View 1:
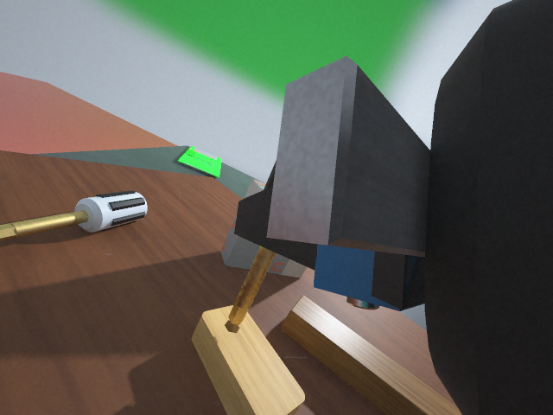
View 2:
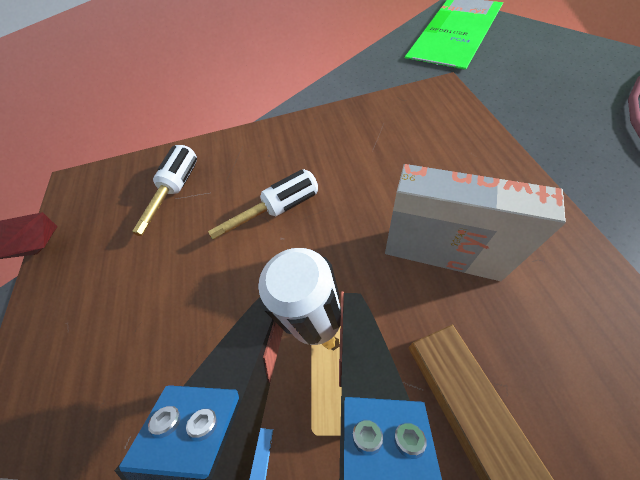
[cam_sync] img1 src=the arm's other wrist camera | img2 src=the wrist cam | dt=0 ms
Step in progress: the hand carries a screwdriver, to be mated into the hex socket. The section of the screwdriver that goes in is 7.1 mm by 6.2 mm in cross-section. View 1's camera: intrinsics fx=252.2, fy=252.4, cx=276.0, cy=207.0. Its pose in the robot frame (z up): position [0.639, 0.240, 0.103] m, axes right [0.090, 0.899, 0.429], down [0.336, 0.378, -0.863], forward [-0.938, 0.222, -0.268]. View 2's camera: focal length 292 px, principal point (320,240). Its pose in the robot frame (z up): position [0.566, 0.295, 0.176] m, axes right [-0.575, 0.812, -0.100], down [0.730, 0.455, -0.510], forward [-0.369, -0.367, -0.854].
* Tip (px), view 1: (235,319)
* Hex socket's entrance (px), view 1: (232,326)
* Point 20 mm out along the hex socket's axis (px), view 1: (249,293)
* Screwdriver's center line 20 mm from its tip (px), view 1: (251,285)
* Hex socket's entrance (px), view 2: (332,343)
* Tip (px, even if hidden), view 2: (329,342)
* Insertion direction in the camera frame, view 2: [0.10, 0.51, 0.85]
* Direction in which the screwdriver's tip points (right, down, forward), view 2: [0.15, 0.51, 0.85]
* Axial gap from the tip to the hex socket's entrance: 5.8 mm
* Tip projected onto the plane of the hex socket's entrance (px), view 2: (330,345)
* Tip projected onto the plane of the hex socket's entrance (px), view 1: (230,328)

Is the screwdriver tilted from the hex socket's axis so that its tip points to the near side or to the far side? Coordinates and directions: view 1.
Far side

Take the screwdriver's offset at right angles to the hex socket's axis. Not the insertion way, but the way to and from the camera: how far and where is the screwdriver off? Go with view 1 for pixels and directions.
1.8 mm too close to the camera

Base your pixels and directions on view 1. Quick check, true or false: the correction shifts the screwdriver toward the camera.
False

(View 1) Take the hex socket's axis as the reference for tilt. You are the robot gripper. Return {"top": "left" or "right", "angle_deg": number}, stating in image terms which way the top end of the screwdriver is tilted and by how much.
{"top": "left", "angle_deg": 2}

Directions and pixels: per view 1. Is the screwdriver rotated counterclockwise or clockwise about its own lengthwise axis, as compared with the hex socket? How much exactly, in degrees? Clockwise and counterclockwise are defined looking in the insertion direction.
4° clockwise
